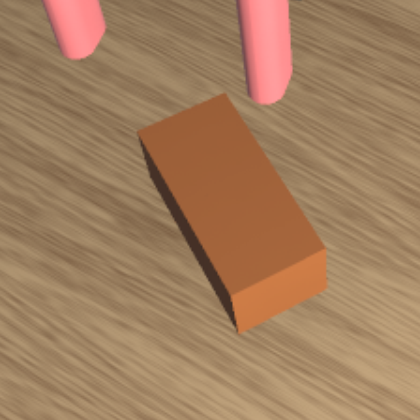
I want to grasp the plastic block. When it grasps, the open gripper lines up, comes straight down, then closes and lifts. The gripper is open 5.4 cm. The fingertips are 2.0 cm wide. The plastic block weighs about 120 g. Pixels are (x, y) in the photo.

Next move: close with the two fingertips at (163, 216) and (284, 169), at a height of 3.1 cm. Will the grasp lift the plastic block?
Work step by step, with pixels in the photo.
Way in: clear.
The fingers overlap it by 0.5 cm from their tips.
Width at the pads: 4.2 cm
Once gripped, the pads press on it about 5° from head-on.
Weight: about 120 g
Center of mass: (231, 210), 0.1 cm horizontally from the middle of where it's gripped
The pads can hold that.
Answer: Yes.
